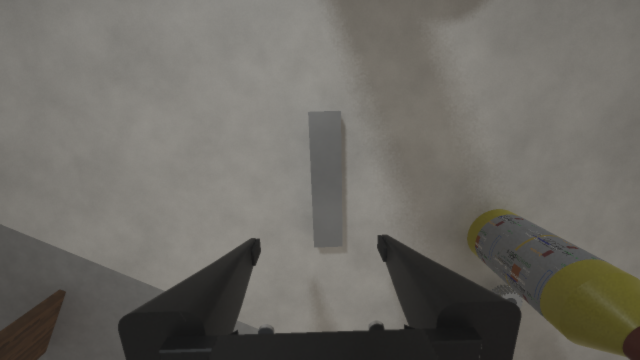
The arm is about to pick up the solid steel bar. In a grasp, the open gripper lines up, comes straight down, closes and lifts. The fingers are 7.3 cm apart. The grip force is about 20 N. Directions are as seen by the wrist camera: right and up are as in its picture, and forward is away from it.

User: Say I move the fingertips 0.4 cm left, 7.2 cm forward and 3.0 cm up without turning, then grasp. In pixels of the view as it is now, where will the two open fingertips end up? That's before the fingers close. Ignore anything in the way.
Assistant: [274, 191] and [355, 189]

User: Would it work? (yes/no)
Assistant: no

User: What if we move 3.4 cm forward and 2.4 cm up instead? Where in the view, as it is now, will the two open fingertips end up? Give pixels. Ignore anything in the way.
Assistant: [270, 202] and [367, 199]

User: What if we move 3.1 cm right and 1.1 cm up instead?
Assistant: [310, 226] and [427, 223]
